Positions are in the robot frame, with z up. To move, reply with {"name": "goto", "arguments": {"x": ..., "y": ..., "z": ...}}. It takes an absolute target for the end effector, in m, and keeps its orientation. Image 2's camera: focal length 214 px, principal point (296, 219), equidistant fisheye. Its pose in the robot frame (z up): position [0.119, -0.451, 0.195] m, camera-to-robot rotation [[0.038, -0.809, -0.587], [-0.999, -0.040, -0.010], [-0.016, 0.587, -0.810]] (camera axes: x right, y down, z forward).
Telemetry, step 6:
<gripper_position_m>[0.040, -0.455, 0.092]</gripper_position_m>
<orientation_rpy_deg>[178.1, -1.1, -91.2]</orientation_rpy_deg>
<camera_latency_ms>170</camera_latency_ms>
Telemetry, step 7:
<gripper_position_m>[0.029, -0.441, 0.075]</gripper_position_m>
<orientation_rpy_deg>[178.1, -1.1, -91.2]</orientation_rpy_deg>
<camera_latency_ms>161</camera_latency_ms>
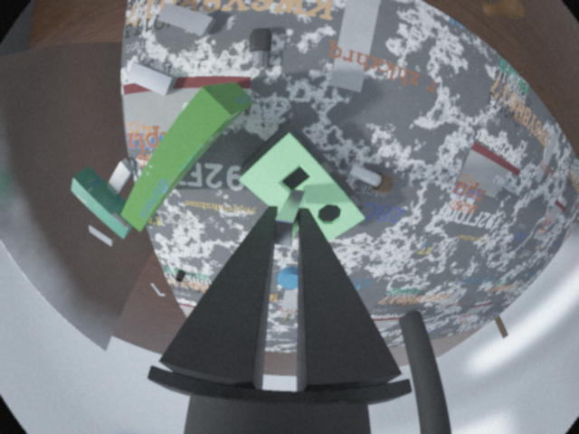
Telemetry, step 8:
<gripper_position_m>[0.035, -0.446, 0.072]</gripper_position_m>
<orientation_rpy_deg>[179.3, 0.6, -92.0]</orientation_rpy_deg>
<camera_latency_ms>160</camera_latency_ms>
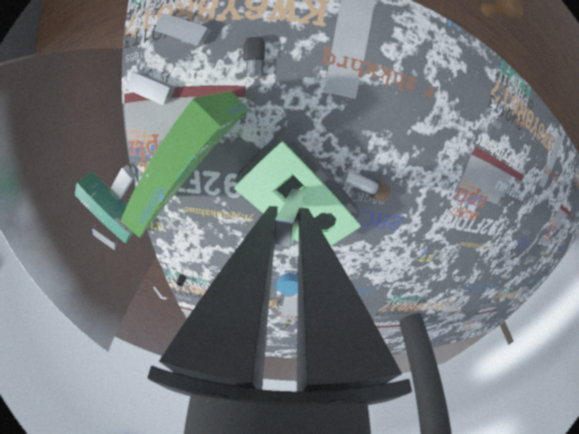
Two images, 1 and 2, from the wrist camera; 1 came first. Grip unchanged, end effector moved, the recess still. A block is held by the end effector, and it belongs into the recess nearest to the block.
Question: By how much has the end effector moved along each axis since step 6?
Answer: [-0.005, 0.009, -0.020]
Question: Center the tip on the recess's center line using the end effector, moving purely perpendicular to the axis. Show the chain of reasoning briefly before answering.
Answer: Now at [0.035, -0.446, 0.072]
Move by [0.007, 0.007, 0.000]
x: 0.035 + 0.007 = 0.042
y: -0.446 + 0.007 = -0.439
z: 0.072 + 0.000 = 0.072
=> {"name": "goto", "arguments": {"x": 0.042, "y": -0.439, "z": 0.072}}
